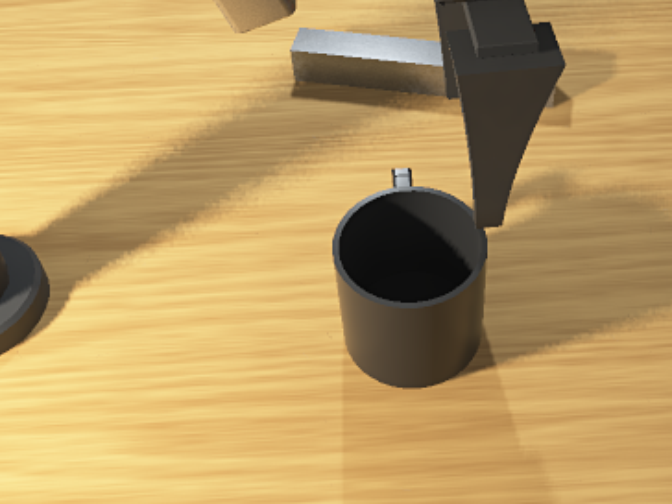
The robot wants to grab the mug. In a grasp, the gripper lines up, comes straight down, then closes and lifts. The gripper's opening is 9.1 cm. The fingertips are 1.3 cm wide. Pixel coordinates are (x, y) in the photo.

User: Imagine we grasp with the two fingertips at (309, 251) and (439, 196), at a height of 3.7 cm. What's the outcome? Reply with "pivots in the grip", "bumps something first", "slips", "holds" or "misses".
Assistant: holds
